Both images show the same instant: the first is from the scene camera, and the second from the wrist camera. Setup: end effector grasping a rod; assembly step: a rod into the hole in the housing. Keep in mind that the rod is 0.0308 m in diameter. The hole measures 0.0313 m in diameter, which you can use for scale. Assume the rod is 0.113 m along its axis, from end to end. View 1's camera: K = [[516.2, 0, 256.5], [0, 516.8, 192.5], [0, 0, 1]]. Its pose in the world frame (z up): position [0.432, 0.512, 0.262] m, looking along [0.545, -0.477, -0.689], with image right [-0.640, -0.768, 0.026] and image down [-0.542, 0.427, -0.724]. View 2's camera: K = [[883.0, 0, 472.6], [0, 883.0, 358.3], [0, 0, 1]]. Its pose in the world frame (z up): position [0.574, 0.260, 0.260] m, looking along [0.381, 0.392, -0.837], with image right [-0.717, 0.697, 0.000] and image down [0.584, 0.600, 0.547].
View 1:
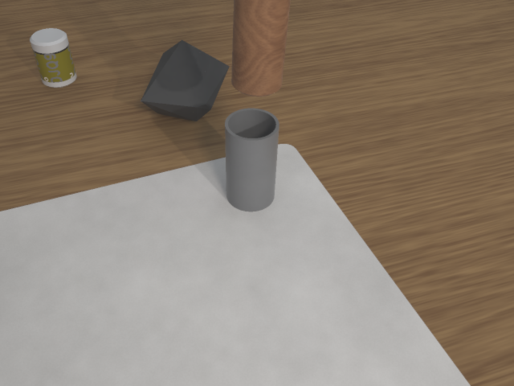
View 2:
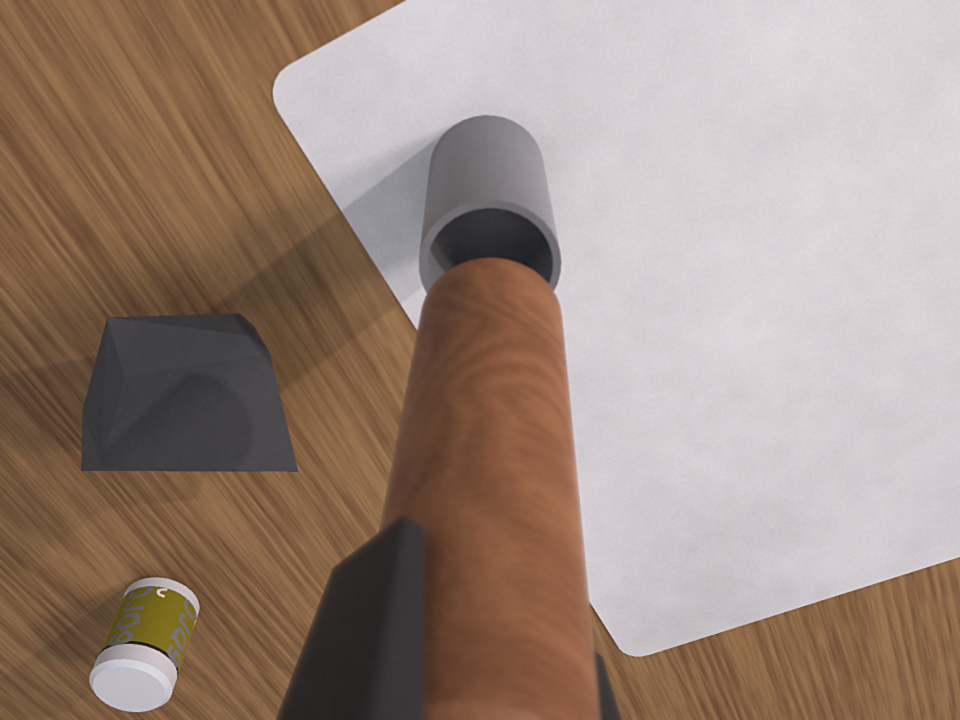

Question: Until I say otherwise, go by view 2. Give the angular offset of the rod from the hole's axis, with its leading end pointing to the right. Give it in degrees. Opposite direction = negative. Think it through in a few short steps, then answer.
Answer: Leading end at (491, 318)
50 mm back along its center line: (484, 458)
If it were straight, that would be at (496, 465)
The difference has a component of 11.5 px to the left
At about 5.83 px/mm, that's 11.5 / 5.83 = 2.0 mm
Its back end leans asin(2.0 / 50) = 2° that way, so its leading end points to the right
Answer: 2
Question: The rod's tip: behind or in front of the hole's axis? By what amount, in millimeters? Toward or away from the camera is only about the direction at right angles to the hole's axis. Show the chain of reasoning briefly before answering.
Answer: View 2: leading end at (491, 318), hole at (490, 266)
View 1: leading end at (256, 85), hole at (252, 123)
Let g be the gap along the axis, d the offset away from view 2's camera, and s the offset to the right in view 2
s ≈ -0.1 mm
In view 2 it looks 11.2 mm out along the axis: 0.46 g + 0.89 d = 11.2
In view 1 it looks 23.3 mm out along the axis: 0.81 g + 0.02 d - 0.59 s = 23.3
Solving: g = 28.7 mm, d = -2.3 mm
Answer: 2.3 mm in front
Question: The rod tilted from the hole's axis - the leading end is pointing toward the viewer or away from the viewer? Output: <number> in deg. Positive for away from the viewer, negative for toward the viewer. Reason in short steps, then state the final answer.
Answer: Leading end at (491, 318)
50 mm back along its center line: (484, 458)
If it were straight, that would be at (496, 465)
The difference has a component of 7.3 px toward the viewer
At about 4.51 px/mm, that's 7.3 / 4.51 = 1.6 mm
Its back end leans asin(1.6 / 50) = 2° that way, so its leading end points away from the viewer
Answer: 2
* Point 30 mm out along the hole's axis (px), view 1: (253, 83)
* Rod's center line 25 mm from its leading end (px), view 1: (259, 47)
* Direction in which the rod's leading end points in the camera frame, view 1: [-0.06, 0.75, 0.66]
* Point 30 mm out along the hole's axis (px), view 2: (492, 329)
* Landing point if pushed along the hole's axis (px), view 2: (489, 258)
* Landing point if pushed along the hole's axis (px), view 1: (255, 123)
